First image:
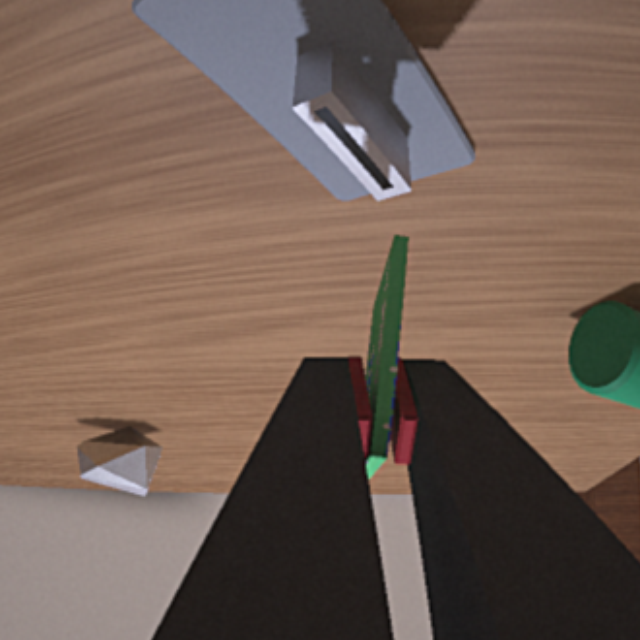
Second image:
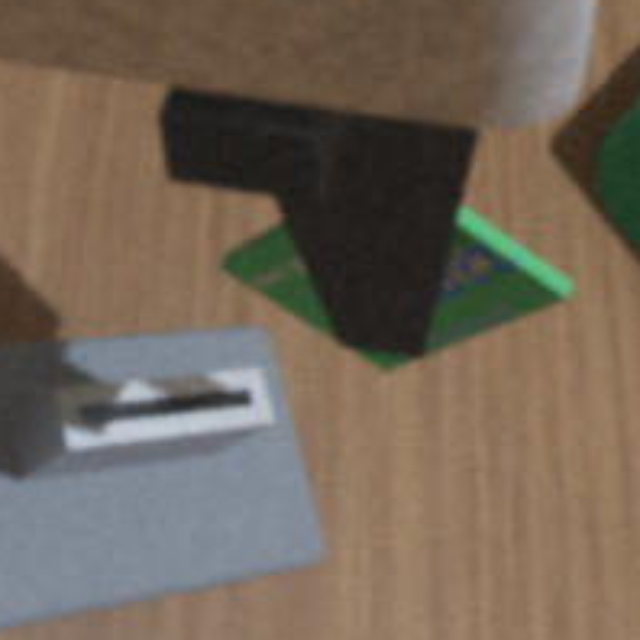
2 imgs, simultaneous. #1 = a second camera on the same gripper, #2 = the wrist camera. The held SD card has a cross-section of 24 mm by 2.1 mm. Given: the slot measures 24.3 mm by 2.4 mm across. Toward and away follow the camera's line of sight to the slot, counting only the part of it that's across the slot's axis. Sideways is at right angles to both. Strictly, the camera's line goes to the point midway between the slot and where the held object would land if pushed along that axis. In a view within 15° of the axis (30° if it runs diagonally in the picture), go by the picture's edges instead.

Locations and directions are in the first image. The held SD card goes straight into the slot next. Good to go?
Not yet. Swing the held SD card's tail end 6° right, pivoting on its leading end. Turn it 35° counterclockwise, as seen from its tail end. Move the held SD card 5.0 mm left and 3.7 mm to the near side. Then guide it straight in.
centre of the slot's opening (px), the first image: [357, 151]
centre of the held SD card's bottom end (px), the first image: [389, 274]
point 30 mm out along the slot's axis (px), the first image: [356, 301]
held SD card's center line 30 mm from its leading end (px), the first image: [368, 459]
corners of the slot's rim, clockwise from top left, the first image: [313, 111], [326, 106], [394, 187], [383, 190]
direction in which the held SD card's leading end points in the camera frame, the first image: [0.14, -0.96, 0.23]
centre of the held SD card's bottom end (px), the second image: [306, 315]
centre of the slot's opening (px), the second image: [170, 406]
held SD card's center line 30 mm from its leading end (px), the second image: [470, 235]
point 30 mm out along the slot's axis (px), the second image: [306, 319]
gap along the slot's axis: 23.2 mm
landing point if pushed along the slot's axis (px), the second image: [203, 381]
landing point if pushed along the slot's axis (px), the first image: [386, 165]
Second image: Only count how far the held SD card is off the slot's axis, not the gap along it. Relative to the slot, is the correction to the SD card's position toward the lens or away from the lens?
Toward the lens
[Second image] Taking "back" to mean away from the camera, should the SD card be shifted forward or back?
forward
